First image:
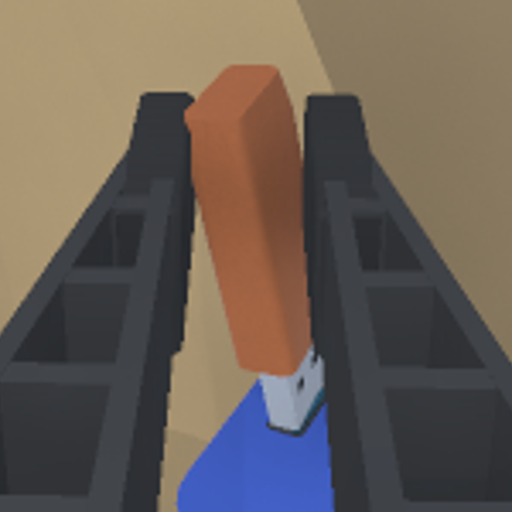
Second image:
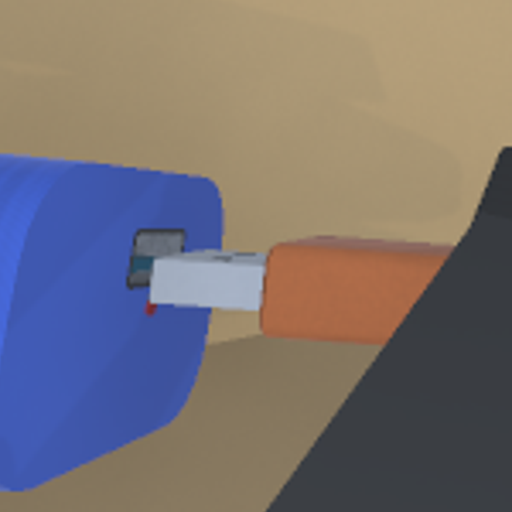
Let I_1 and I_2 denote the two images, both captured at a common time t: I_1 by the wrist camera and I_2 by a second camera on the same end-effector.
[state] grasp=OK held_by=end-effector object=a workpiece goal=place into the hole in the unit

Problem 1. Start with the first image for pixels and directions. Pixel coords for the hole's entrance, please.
[303, 402]

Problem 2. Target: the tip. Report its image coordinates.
[300, 398]

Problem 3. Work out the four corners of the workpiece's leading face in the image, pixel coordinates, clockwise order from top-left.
[301, 367], [328, 372], [298, 432], [270, 425]

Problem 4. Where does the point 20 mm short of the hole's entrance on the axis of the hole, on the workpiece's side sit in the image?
[288, 292]

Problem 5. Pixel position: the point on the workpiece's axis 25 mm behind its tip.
[270, 262]

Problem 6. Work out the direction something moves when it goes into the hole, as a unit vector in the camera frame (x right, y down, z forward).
[0.13, 0.94, 0.32]

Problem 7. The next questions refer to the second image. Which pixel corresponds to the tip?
[178, 274]

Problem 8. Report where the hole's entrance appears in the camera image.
[157, 257]

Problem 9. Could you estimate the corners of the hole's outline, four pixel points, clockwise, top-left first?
[137, 234], [183, 233], [176, 277], [128, 283]

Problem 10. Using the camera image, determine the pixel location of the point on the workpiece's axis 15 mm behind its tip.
[319, 284]

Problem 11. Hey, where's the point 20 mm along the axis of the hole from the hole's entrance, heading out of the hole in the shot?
[345, 274]

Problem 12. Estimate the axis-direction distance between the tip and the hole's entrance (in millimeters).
3.5

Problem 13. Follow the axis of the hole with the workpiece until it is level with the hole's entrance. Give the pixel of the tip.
[144, 271]

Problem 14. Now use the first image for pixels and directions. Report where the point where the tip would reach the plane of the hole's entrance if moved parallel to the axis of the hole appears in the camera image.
[302, 417]

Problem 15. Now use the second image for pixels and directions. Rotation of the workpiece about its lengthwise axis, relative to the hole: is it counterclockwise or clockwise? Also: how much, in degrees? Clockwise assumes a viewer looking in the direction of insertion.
3° counterclockwise

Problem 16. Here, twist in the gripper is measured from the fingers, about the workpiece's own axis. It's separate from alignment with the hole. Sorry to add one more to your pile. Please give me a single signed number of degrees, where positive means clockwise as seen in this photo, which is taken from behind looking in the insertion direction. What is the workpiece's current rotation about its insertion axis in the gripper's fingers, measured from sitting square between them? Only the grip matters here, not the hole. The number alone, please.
25

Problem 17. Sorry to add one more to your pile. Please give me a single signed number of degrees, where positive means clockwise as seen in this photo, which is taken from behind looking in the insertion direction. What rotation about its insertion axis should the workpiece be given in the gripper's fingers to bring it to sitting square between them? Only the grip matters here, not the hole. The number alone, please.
-25

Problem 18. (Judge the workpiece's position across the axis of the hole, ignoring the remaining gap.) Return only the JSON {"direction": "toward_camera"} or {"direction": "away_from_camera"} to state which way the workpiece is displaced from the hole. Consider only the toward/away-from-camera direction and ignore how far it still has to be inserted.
{"direction": "toward_camera"}

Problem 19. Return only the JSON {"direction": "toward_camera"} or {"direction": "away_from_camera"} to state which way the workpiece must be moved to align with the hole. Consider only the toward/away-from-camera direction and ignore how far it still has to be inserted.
{"direction": "away_from_camera"}

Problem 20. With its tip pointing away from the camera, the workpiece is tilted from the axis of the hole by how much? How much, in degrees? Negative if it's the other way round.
+5

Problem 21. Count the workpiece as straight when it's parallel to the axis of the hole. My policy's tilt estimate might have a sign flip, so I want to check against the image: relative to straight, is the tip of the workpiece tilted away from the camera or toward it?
The tip is tilted away from the camera.

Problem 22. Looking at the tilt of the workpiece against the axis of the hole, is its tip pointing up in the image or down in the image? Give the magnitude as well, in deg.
1° down

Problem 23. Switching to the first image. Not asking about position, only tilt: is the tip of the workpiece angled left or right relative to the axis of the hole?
Right

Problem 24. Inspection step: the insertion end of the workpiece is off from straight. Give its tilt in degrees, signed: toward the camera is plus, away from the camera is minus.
-4°

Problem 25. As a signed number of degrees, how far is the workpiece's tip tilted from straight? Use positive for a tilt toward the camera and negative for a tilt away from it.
-4°
